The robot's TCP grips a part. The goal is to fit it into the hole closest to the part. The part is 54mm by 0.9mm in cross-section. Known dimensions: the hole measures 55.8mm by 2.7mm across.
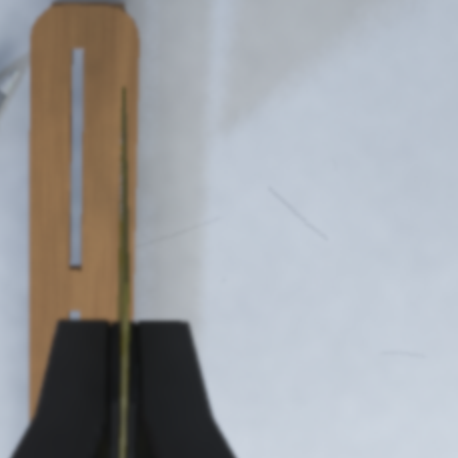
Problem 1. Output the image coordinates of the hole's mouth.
[76, 161]
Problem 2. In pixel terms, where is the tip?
[121, 196]
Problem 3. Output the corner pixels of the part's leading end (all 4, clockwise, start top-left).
[121, 92], [125, 92], [121, 291], [117, 291]
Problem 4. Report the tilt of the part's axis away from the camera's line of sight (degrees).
25.4°
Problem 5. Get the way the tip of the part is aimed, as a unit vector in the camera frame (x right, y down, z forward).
[0.00, -0.36, 0.93]
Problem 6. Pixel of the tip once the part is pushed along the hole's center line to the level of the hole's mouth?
[121, 179]
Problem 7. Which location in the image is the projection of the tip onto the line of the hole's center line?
[73, 177]
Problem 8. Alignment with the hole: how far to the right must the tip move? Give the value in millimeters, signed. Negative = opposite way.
-11.1
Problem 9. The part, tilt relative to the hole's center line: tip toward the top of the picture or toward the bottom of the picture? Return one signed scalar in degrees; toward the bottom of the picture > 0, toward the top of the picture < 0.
-9.9
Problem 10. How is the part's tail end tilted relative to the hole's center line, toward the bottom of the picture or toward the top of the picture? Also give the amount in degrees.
down, 9.9°
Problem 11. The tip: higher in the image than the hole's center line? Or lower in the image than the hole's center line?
lower
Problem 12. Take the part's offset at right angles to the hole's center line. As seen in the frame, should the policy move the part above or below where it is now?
Above
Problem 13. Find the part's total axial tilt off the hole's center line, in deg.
9.9°
